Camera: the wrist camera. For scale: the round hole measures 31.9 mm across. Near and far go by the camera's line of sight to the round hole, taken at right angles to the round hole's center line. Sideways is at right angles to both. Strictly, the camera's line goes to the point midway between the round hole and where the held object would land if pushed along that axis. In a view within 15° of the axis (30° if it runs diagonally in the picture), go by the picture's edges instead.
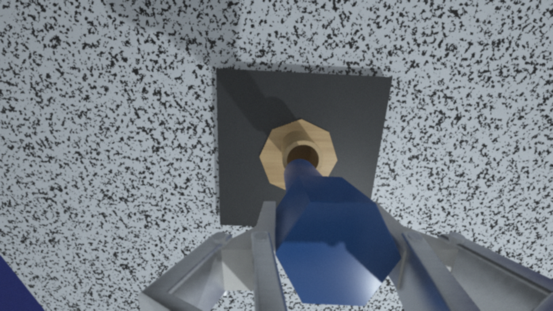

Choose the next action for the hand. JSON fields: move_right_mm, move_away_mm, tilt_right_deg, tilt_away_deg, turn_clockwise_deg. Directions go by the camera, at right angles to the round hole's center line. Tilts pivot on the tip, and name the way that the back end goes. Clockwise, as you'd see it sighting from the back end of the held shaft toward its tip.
{"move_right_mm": 7.8, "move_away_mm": -9.4, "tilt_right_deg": -2, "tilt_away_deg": 7, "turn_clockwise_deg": 0}

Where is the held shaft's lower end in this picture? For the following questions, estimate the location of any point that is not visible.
x=299, y=174

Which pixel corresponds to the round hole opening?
x=302, y=160

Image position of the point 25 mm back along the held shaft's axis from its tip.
x=302, y=181

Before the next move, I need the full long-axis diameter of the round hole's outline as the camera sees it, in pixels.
32

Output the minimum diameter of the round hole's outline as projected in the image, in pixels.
30

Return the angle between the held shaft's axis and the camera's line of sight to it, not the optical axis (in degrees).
14

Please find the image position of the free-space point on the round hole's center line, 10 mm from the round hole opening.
x=304, y=163

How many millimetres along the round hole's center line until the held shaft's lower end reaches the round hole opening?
Can't tell exactly from this far: roughly 0 to 21 mm. A closer look would settle it.

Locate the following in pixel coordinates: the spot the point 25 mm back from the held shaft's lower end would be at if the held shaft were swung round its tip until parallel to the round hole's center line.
x=302, y=184

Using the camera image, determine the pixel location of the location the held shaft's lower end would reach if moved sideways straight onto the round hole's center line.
x=304, y=163

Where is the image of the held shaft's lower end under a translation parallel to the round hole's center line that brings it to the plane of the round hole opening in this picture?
x=298, y=171
